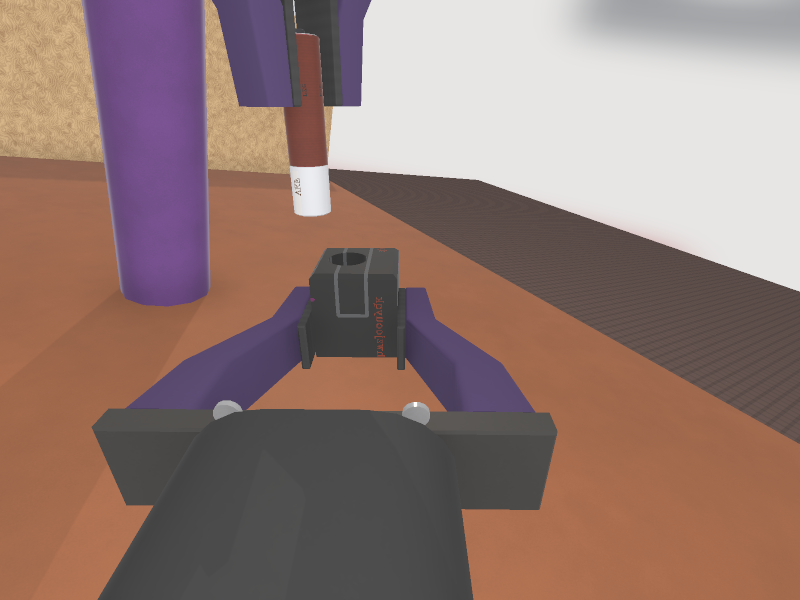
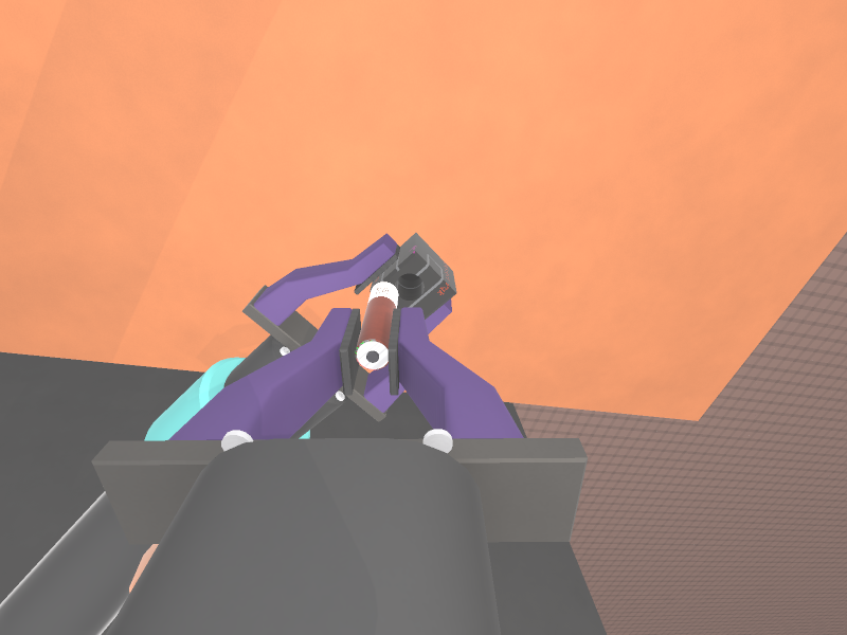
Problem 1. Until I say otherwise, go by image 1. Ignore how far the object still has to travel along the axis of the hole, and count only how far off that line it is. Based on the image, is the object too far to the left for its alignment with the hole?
Yes

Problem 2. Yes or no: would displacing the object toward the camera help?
No

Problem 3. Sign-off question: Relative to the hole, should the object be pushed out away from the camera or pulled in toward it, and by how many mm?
Out away from the camera, 2.4 mm

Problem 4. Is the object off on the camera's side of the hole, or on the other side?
the camera's side
